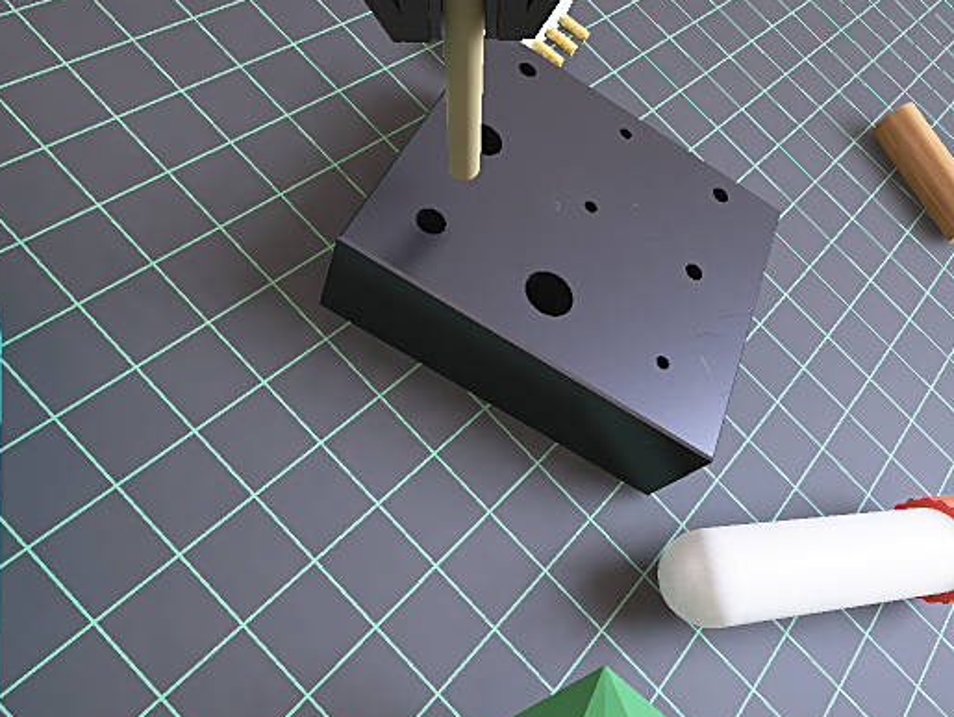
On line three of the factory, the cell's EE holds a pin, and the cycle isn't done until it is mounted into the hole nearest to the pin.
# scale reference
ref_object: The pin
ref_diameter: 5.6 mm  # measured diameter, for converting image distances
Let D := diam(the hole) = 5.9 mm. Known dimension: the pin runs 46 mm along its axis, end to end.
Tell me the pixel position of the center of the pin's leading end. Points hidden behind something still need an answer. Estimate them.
(464, 168)
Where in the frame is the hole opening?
(431, 221)
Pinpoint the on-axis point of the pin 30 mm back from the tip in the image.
(463, 37)
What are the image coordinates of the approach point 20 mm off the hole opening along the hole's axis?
(466, 141)
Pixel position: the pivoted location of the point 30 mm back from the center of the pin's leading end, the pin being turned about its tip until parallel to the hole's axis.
(533, 20)
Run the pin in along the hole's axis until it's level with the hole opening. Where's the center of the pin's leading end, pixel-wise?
(450, 198)
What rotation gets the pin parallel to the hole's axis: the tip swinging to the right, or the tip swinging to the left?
Left
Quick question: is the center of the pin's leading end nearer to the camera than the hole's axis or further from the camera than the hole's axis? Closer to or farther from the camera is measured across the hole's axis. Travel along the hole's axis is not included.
Further
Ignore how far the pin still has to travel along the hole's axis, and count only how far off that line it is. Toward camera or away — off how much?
7.3 mm away from the camera.
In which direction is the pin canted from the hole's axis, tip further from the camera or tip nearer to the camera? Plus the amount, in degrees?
Further, 16°
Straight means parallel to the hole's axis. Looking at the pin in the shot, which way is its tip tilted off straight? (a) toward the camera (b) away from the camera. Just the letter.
b
